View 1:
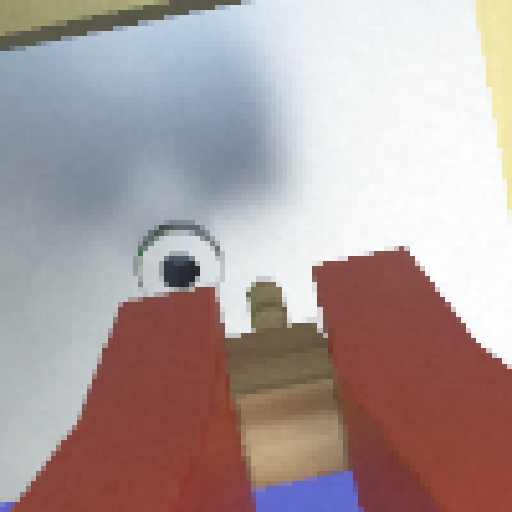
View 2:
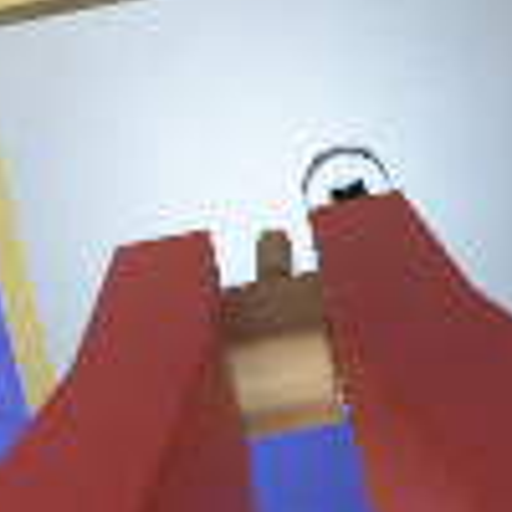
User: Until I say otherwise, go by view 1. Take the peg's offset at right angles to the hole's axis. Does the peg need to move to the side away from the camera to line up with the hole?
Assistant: Yes
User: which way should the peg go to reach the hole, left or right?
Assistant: left
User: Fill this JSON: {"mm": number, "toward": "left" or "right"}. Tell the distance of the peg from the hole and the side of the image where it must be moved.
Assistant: {"mm": 9.8, "toward": "left"}
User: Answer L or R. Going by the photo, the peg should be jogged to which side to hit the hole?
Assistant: L
